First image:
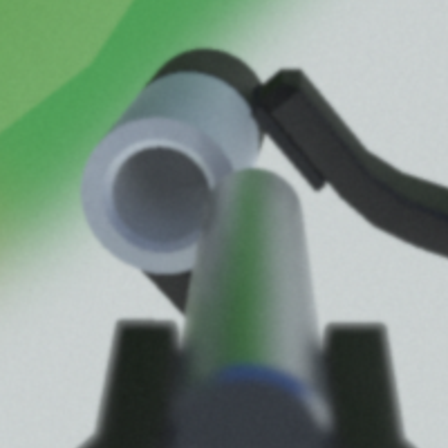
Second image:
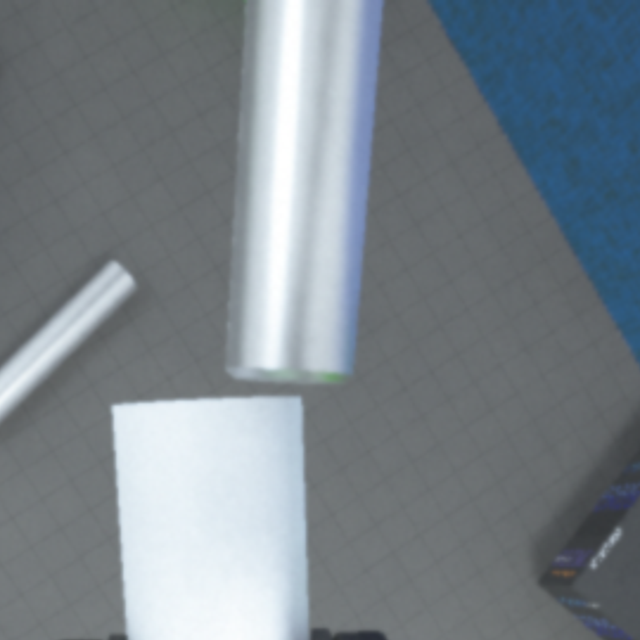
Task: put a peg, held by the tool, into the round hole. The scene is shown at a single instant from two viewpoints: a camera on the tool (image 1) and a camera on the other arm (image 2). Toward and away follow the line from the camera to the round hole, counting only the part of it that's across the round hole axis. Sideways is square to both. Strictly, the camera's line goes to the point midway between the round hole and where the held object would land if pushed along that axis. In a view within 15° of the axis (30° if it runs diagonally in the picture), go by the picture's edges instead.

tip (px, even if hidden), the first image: [252, 215]
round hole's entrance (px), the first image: [160, 197]
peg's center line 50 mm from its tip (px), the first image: [250, 352]
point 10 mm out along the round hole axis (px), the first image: [146, 221]
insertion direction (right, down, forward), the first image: [0.10, -0.39, 0.92]
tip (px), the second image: [288, 380]
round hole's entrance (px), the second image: [207, 401]
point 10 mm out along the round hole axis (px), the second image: [202, 304]
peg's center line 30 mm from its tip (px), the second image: [311, 43]
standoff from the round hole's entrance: 1.4 mm
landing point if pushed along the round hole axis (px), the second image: [288, 395]
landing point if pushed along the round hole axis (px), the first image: [253, 212]
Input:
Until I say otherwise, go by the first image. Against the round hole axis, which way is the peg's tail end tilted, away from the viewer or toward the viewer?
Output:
toward
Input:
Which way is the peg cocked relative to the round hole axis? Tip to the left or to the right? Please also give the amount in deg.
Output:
left, 3°
